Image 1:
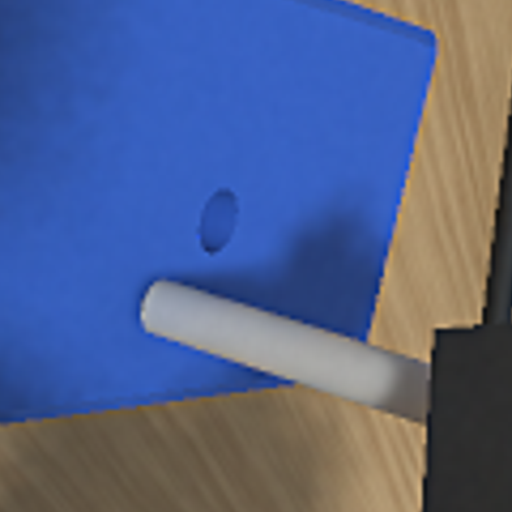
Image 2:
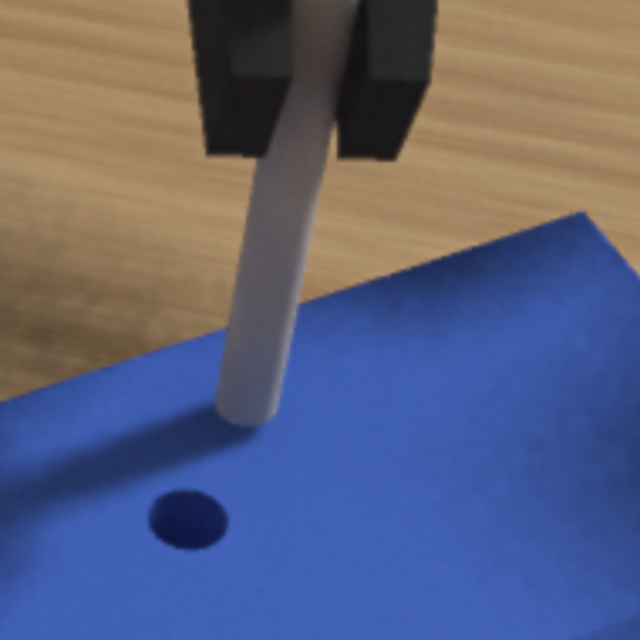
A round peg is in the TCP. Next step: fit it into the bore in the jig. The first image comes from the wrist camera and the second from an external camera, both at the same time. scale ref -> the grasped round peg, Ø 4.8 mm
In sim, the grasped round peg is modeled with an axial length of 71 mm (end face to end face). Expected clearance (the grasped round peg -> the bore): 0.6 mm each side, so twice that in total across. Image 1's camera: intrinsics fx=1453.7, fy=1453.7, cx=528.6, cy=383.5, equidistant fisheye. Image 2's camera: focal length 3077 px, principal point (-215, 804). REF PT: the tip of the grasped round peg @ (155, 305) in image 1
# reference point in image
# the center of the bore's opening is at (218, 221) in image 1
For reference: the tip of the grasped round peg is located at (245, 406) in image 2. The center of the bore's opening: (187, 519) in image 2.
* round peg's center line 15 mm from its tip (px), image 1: (299, 352)
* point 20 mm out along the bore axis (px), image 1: (408, 276)
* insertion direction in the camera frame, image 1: [-0.90, -0.28, 0.33]
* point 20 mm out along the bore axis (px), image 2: (221, 327)
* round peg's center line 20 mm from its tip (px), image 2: (281, 211)
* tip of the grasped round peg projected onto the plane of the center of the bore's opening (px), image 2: (243, 417)
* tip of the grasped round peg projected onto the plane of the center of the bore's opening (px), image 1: (144, 301)
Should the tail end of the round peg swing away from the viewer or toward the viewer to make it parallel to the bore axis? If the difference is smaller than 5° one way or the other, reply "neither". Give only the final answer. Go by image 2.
neither
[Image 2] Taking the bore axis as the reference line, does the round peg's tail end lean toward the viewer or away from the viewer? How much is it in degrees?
0°
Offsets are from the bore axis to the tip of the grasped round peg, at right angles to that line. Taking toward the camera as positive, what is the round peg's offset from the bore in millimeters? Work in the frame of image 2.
-11 mm
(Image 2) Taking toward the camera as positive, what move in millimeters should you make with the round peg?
11 mm
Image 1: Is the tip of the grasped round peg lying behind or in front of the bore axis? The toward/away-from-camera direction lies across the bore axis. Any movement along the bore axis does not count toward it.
in front
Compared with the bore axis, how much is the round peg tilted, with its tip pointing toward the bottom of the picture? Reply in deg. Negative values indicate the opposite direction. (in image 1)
0
